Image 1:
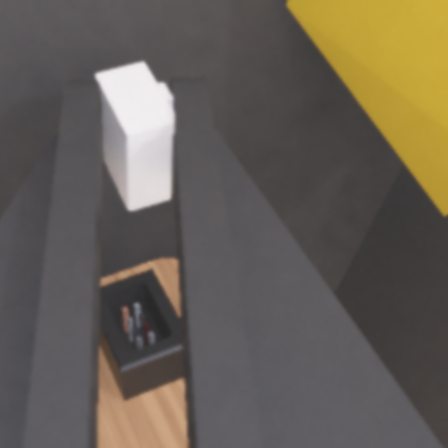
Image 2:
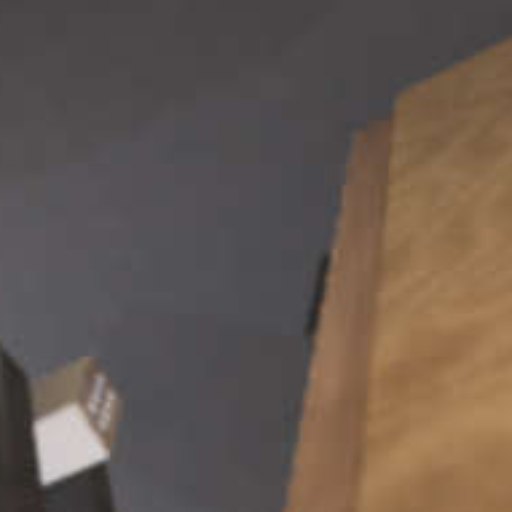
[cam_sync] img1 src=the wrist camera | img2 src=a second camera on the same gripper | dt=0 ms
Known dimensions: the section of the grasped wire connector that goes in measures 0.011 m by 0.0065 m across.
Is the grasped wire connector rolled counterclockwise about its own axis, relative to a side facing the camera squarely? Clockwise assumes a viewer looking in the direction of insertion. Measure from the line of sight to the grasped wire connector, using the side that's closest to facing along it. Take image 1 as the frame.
yes
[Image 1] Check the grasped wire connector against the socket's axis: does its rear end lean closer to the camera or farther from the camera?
closer
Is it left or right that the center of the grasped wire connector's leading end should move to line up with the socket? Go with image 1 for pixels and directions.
left
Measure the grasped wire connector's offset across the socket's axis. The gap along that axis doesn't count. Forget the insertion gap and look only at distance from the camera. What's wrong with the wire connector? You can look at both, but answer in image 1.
Too far from the camera.
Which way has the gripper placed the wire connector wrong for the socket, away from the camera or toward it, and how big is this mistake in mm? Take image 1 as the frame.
Away from the camera, 4.2 mm.
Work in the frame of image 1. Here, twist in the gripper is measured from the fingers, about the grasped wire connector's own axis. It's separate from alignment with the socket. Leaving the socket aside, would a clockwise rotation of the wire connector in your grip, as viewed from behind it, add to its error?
No
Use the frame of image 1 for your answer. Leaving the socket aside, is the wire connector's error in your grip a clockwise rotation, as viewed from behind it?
No
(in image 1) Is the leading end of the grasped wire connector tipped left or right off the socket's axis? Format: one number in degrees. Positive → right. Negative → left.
-3
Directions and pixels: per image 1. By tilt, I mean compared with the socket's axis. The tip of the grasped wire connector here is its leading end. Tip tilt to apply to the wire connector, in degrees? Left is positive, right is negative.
-3°
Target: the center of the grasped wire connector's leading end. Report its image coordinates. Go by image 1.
(136, 178)
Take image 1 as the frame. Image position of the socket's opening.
(137, 315)
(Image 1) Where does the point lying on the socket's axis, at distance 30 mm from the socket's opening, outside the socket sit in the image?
(122, 167)
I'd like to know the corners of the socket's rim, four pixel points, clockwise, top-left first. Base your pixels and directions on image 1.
(102, 295), (144, 280), (173, 335), (129, 352)
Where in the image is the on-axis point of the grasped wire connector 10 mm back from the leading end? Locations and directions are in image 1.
(136, 128)
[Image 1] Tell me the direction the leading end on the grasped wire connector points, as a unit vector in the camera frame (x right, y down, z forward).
[0.01, 0.79, 0.62]
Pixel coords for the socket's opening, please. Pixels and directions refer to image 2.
(342, 351)
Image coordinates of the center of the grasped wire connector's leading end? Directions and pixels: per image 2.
(102, 402)
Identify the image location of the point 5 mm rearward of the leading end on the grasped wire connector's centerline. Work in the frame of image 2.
(58, 422)
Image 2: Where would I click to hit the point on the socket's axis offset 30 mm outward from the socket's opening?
(58, 466)
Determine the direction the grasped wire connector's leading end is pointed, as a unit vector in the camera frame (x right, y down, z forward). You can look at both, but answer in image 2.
[0.83, -0.42, -0.37]
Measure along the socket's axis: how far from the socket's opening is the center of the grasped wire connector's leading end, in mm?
24.0 mm
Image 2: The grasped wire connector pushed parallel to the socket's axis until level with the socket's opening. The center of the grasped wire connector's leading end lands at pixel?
(329, 305)
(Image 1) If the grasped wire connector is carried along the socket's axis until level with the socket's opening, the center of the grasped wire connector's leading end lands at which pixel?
(146, 292)
